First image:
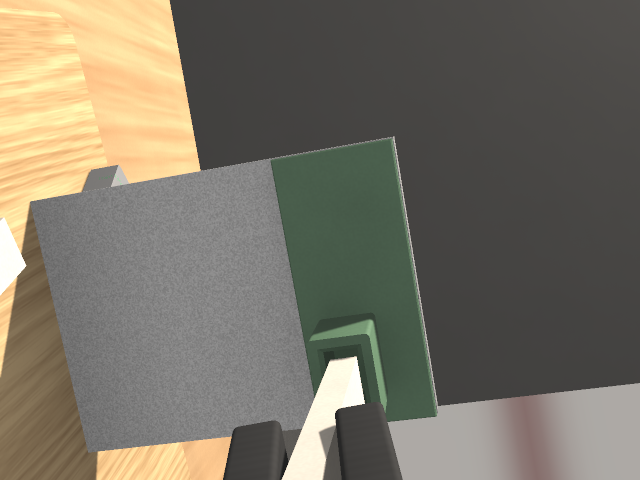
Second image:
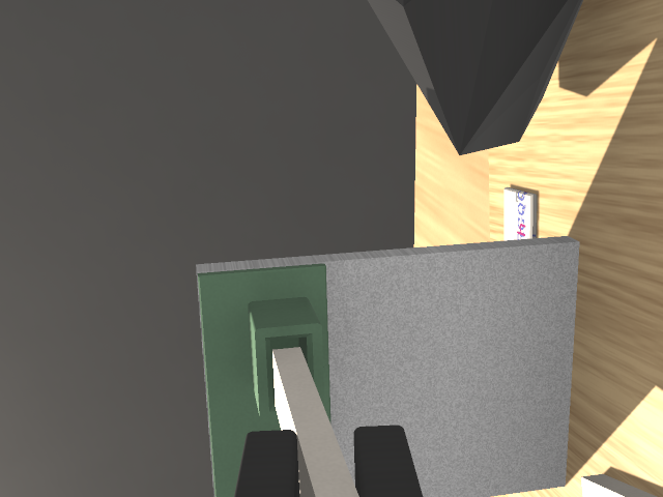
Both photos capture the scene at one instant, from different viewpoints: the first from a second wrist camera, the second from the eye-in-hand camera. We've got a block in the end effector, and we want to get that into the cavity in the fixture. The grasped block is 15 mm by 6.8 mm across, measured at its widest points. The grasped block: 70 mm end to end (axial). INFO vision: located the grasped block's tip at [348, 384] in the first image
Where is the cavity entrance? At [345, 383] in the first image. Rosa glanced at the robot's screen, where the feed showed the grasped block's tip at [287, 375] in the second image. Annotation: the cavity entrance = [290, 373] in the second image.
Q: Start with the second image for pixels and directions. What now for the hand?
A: Shift the block 1.0 mm right. Then guide it straight in.
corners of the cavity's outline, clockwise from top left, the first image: [322, 353], [356, 349], [368, 412], [334, 416]
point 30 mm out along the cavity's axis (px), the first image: [330, 432]
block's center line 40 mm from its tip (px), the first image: [328, 455]
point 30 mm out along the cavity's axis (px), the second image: [309, 431]
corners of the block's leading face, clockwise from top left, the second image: [276, 351], [295, 349], [297, 398], [278, 400]
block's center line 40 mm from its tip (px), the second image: [314, 460]
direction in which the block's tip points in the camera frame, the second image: [-0.19, -0.25, 0.95]
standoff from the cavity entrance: 1.3 mm
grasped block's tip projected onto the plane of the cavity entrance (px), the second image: [286, 373]
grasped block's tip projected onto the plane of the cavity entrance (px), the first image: [349, 383]

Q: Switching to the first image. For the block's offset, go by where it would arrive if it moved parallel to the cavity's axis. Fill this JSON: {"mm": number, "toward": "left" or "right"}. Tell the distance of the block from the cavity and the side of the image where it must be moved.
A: {"mm": 1.0, "toward": "left"}

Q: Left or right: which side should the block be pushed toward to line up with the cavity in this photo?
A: left
